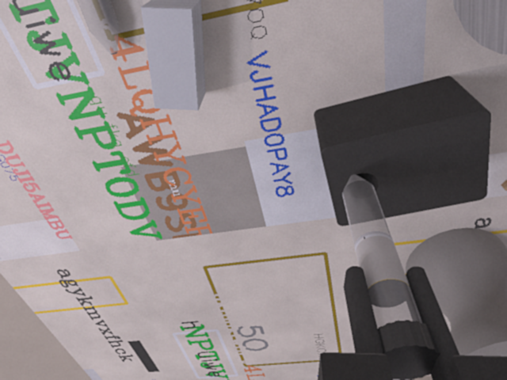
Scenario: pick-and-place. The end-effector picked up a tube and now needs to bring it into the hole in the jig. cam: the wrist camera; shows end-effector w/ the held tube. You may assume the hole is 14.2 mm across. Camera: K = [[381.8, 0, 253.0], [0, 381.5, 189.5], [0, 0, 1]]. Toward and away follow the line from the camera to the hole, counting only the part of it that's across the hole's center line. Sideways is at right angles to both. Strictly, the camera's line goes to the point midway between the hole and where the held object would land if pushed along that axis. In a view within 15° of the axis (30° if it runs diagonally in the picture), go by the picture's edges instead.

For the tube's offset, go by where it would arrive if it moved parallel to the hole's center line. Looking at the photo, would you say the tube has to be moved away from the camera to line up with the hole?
Yes

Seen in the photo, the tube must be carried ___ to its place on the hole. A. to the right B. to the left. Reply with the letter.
A

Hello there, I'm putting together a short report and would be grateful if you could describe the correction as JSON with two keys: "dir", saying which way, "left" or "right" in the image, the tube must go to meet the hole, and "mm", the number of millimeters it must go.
{"dir": "right", "mm": 2}

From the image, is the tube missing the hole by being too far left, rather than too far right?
Yes
